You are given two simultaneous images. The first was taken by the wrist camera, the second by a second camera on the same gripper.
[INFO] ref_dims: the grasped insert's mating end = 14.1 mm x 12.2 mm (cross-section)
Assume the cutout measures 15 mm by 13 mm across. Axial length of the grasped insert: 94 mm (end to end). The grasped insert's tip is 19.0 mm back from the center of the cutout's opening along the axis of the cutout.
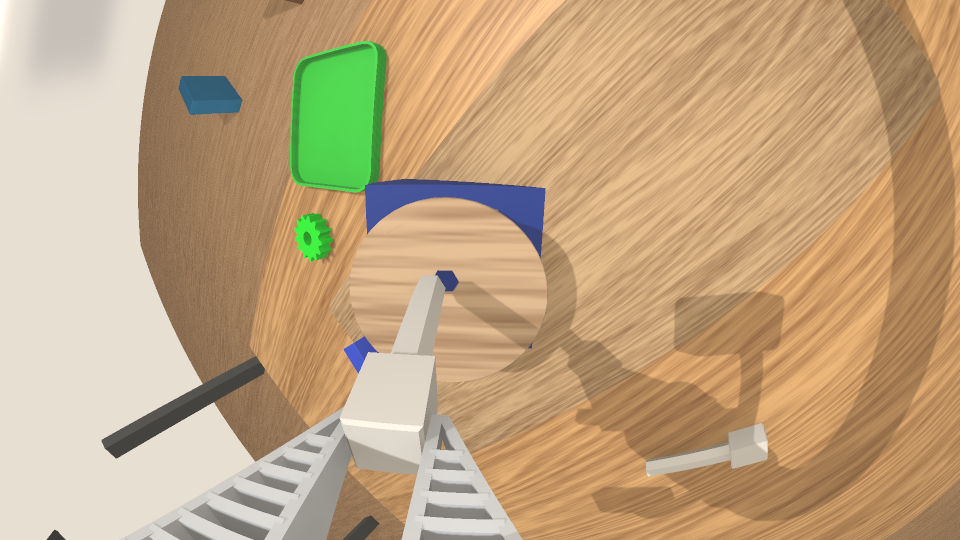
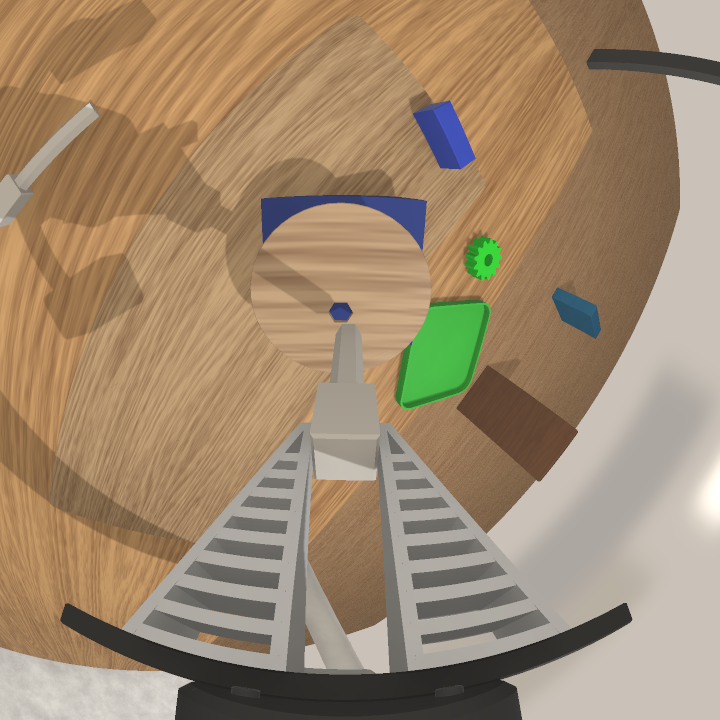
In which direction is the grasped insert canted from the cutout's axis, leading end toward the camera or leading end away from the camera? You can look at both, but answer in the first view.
Toward

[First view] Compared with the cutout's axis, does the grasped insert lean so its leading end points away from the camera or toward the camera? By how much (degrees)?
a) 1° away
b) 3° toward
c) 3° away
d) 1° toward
b
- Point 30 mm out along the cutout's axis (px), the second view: (339,335)
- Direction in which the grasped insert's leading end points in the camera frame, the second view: [-0.02, -0.47, 0.88]
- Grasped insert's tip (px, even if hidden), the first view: (430,287)

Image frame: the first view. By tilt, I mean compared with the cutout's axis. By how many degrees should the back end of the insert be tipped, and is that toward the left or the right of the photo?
2°, toward the left.

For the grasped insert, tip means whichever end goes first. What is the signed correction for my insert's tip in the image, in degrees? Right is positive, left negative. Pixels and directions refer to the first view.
2°
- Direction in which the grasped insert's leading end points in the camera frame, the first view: [0.00, -0.38, 0.92]
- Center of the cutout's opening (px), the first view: (445,282)
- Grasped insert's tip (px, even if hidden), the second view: (348,334)

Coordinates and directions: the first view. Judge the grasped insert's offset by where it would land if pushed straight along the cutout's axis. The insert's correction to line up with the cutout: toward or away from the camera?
Away

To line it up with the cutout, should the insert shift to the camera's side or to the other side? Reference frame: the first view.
the other side
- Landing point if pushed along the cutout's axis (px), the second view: (348,320)
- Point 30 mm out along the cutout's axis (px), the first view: (438,306)
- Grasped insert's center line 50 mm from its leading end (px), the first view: (412,350)
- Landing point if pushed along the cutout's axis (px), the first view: (435,273)
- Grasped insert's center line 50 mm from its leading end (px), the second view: (347,382)
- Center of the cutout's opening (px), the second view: (340,312)
